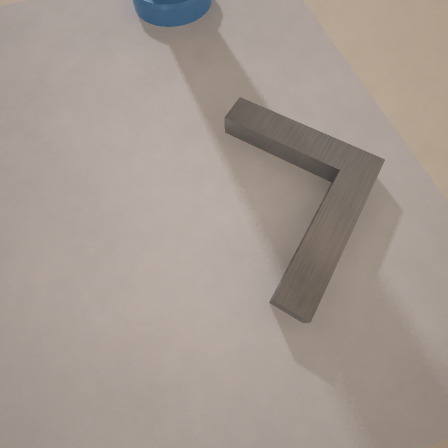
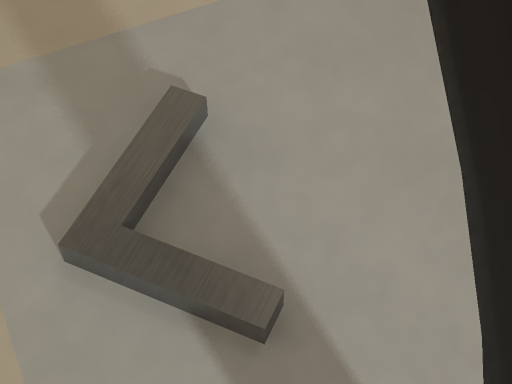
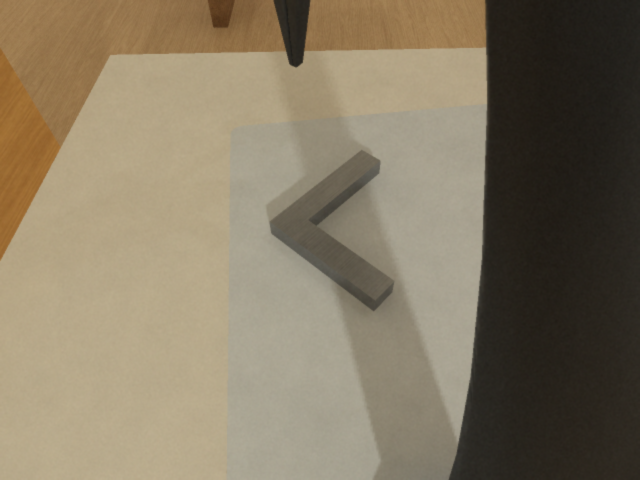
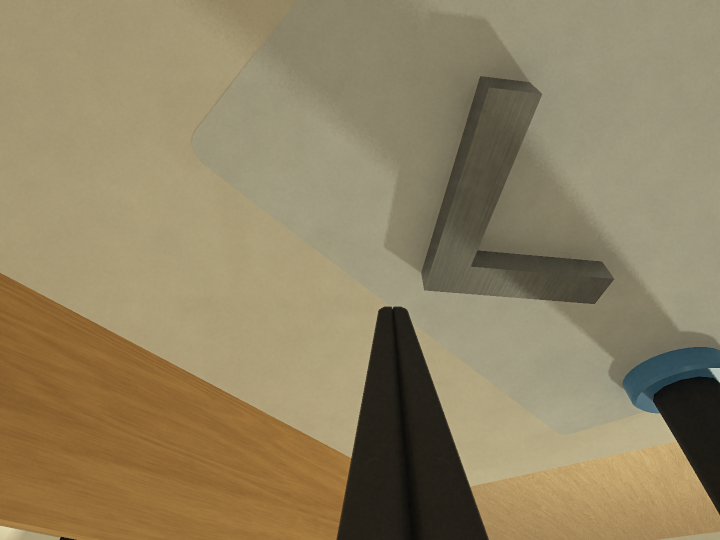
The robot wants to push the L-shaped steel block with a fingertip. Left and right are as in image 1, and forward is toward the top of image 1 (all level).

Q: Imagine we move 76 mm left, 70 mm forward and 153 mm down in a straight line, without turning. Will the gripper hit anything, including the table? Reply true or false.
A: true
